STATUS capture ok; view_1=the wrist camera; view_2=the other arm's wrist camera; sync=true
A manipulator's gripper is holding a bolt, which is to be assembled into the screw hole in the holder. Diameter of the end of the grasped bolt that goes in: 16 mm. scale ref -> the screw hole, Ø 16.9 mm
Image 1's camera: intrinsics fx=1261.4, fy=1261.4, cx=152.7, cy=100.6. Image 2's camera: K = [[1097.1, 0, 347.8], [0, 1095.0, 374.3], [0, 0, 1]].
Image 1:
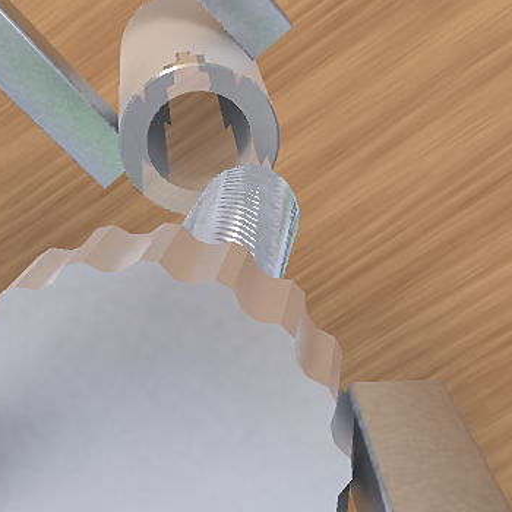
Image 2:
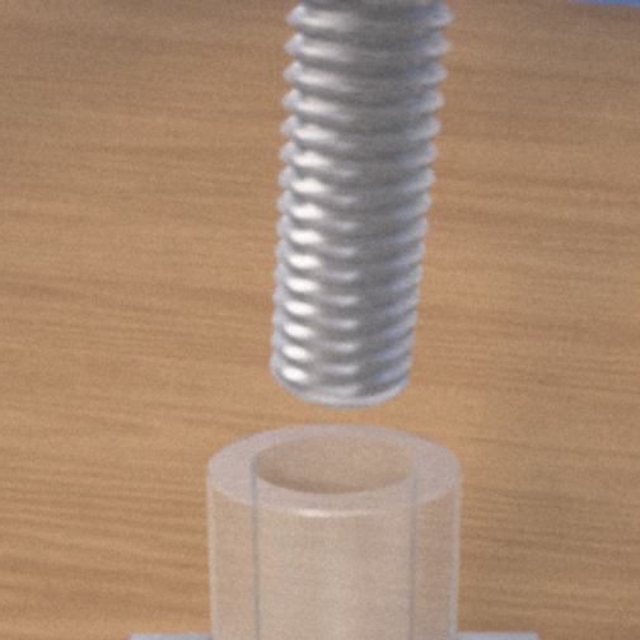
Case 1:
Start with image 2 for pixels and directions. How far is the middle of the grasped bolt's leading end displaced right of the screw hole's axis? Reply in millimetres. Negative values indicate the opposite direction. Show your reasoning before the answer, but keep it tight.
Tip at (339, 376), screw hole at (333, 462)
Gap along the axis ≈ 5.7 mm
Pushed straight in, it lands at (339, 424)
Its miss has a component of 6.0 px right
Scale that way ≈ 9.25 px/mm
Offset = 6.0 / 9.25 = 0.6 mm
Answer: 0.6
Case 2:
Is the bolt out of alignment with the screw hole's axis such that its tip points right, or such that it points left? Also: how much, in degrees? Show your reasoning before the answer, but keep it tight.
Tip at (339, 376)
30 mm back along its center line: (361, 112)
If it were straight, that would be at (339, 100)
The difference has a component of 21.7 px right
At about 9.82 px/mm, that's 21.7 / 9.82 = 2.2 mm
Its back end leans asin(2.2 / 30) = 4° that way, so its tip points left
Answer: Left, 4°
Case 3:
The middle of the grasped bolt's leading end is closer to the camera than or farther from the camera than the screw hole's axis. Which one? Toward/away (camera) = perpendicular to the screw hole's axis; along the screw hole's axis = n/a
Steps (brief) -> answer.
Image 2: tip at (339, 376), screw hole at (333, 462)
Image 1: tip at (250, 210), screw hole at (199, 141)
Let g be the gap along the axis, d the offset away from image 2's camera, and s the offset to the right in image 2
s ≈ 0.6 mm
In image 2 it looks 9.7 mm out along the axis: 0.94 g + 0.35 d = 9.7
In image 1 it looks 12.2 mm out along the axis: 0.32 g + 0.8 d + 0.51 s = 12.2
Solving: g = 5.6 mm, d = 12.6 mm
Answer: Farther
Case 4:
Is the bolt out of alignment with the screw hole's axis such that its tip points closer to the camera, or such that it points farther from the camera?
Farther
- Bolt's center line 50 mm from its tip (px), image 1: (202, 313)
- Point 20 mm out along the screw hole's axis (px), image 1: (206, 184)
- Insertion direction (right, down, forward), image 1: [-0.02, -0.28, 0.96]
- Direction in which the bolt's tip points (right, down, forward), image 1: [0.19, -0.16, 0.97]
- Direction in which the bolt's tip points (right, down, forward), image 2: [-0.08, 0.87, 0.48]
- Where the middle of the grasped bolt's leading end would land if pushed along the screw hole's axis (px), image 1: (246, 197)
